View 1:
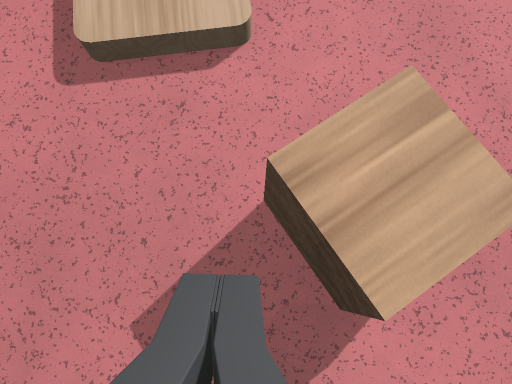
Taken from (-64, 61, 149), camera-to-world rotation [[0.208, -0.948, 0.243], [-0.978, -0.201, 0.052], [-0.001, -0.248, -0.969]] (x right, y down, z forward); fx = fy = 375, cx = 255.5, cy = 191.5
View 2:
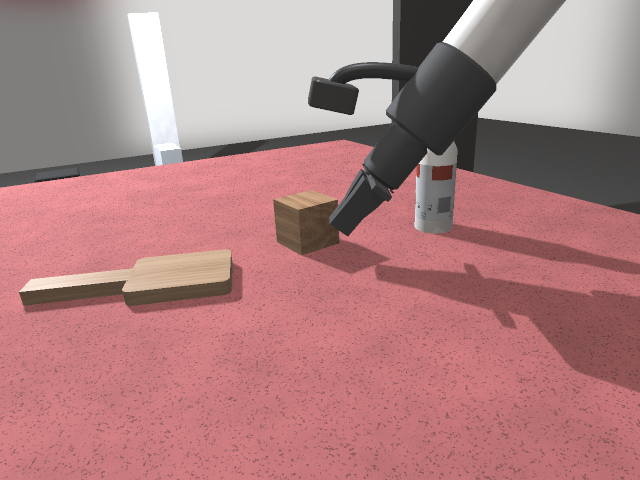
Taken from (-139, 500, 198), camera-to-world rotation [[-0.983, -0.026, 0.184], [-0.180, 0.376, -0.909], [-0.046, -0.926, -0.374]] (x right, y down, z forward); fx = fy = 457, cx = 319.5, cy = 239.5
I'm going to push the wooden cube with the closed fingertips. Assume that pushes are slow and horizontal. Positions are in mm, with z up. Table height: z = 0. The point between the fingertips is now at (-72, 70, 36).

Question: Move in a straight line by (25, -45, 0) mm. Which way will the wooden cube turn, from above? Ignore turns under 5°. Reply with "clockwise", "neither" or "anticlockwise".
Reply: anticlockwise

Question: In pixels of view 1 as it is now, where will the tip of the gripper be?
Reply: (386, 255)

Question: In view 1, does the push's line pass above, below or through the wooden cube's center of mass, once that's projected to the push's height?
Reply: Below it

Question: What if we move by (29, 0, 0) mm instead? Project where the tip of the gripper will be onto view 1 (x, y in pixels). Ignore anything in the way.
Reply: (242, 210)

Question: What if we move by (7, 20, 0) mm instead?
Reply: (160, 268)

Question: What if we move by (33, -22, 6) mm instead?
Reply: (316, 208)

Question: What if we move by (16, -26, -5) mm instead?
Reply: (315, 270)
